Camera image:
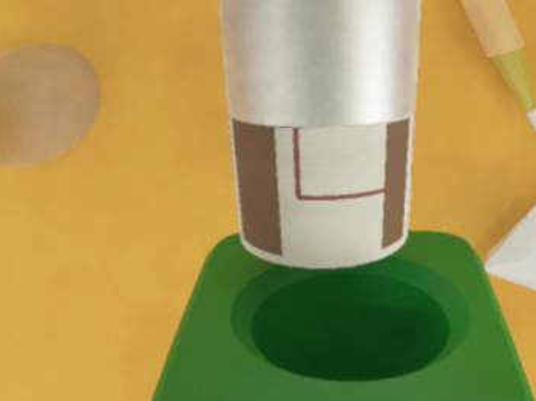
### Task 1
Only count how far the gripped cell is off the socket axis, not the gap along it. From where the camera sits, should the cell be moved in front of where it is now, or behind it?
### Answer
in front
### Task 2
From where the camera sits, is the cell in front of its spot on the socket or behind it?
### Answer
behind
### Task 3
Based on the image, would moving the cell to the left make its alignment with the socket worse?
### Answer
Yes
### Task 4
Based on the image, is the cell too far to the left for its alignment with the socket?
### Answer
Yes
